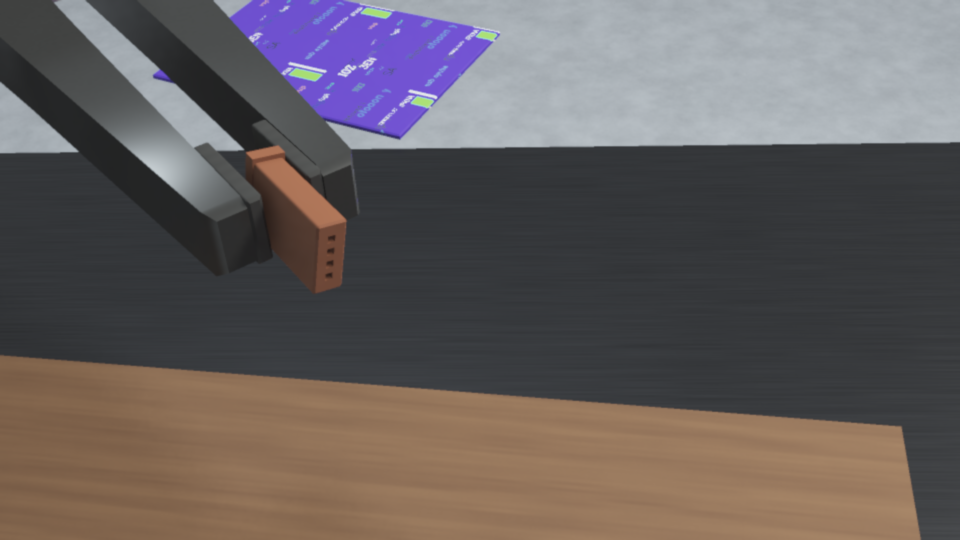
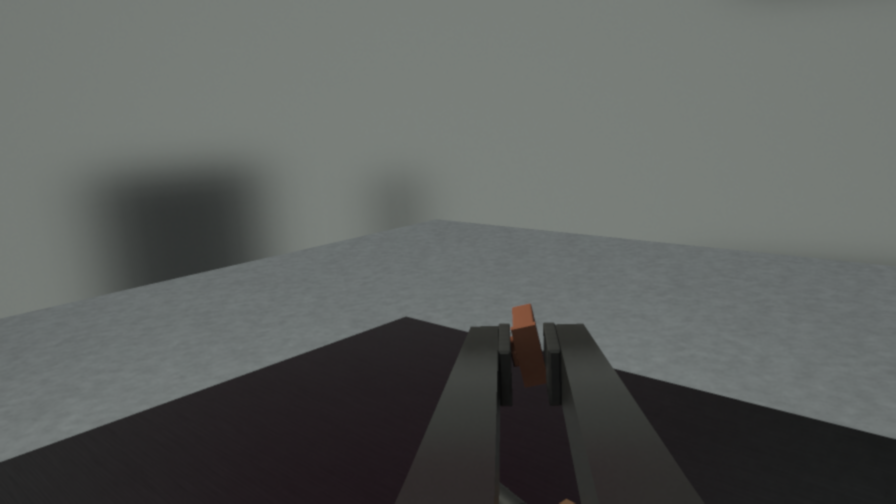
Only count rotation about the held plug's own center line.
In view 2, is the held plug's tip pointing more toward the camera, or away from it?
away
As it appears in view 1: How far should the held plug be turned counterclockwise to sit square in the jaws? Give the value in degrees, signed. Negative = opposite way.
+11
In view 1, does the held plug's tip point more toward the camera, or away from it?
toward
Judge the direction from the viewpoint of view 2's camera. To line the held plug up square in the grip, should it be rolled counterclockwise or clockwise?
clockwise
